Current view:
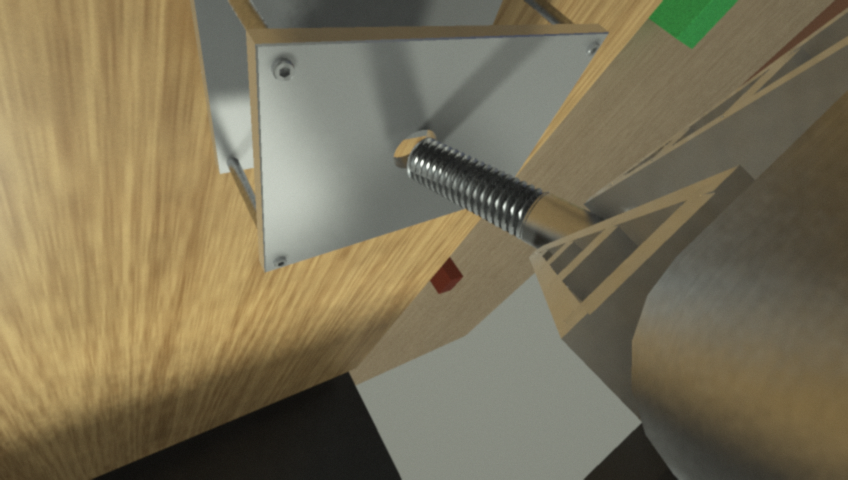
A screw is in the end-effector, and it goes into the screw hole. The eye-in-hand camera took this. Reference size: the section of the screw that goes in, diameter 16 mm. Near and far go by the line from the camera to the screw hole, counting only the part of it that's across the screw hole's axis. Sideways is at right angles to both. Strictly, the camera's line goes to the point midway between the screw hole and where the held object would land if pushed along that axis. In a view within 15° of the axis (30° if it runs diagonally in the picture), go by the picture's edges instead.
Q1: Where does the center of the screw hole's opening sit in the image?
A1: (415, 149)

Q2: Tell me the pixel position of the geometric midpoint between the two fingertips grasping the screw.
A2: (578, 243)

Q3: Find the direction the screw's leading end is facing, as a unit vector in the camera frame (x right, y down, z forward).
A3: [-0.72, -0.48, 0.50]

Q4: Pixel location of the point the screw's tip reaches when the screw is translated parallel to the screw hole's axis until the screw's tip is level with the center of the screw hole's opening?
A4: (416, 151)

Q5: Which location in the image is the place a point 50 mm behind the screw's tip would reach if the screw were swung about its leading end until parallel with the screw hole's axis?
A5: (509, 274)

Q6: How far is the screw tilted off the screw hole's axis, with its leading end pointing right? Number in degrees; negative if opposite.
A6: -20.7

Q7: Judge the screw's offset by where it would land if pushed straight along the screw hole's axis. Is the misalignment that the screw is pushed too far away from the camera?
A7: Yes

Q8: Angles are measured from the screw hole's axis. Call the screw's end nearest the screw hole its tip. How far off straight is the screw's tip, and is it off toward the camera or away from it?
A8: 5.8°, away from the camera
